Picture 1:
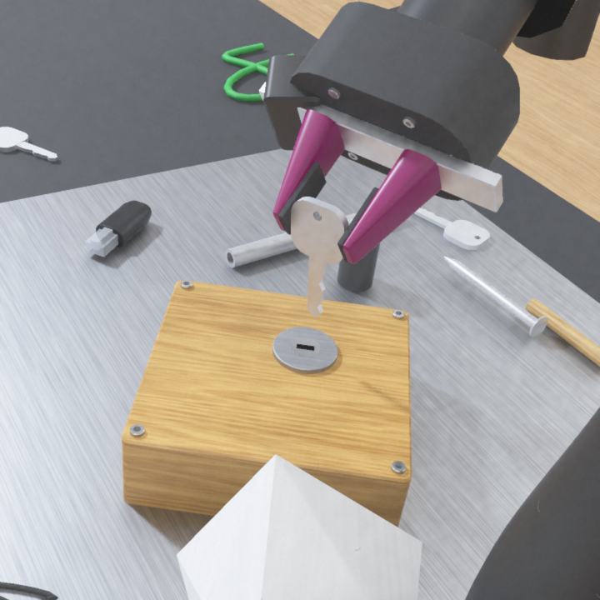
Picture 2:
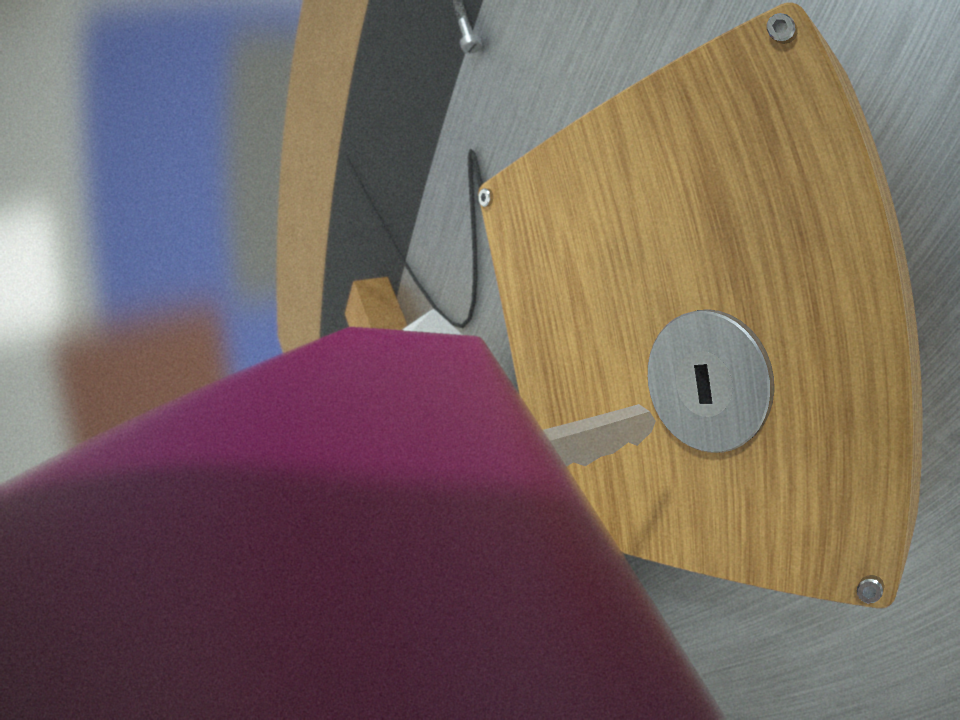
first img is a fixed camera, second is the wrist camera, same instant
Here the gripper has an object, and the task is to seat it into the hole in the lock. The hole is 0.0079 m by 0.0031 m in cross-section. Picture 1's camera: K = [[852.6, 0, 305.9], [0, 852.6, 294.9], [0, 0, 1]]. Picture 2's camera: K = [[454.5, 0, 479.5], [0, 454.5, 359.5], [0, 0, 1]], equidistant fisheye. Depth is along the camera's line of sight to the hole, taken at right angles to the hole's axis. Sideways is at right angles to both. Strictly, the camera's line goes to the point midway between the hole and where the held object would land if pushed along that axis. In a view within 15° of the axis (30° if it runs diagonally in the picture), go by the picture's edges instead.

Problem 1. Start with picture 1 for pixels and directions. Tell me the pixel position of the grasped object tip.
(315, 315)

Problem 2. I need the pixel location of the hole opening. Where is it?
(305, 347)

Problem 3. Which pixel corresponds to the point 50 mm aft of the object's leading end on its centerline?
(319, 214)

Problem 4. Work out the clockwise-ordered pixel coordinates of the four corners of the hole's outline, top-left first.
(296, 343), (314, 346), (314, 350), (296, 348)

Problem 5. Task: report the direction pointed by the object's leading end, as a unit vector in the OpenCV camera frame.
[-0.03, 0.80, 0.60]

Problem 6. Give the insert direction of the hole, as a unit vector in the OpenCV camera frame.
[-0.11, 0.79, 0.60]

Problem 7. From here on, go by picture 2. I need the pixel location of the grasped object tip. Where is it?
(648, 422)

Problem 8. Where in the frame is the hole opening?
(703, 384)

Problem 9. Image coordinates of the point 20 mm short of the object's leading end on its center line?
(560, 450)

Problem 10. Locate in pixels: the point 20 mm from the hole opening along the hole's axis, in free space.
(644, 411)

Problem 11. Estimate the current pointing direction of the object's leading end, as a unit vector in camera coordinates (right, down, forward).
[0.85, -0.10, 0.52]

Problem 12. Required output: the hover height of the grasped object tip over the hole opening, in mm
19 mm

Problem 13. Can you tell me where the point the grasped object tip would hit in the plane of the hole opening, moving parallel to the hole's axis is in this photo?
(702, 395)

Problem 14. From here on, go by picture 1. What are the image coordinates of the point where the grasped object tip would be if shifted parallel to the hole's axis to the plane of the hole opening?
(310, 348)

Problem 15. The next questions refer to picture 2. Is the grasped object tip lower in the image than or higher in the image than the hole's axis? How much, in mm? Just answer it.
Lower, 2 mm

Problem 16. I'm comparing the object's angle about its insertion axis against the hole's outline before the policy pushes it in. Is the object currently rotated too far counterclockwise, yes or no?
No.

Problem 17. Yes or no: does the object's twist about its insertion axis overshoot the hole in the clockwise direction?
Yes

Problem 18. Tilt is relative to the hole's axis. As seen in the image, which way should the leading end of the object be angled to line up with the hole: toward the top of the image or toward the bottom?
top

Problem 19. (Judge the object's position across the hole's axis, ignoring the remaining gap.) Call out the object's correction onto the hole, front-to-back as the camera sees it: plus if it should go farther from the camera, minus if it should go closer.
-1 mm

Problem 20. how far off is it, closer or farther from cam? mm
farther, 1 mm
